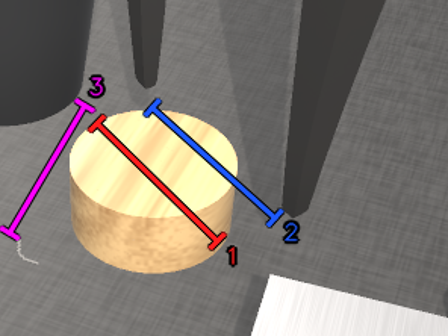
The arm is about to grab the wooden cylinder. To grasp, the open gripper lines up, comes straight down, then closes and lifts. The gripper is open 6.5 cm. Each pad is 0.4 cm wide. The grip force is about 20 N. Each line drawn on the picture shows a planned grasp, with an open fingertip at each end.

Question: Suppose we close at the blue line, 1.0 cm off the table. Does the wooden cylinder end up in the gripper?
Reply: No
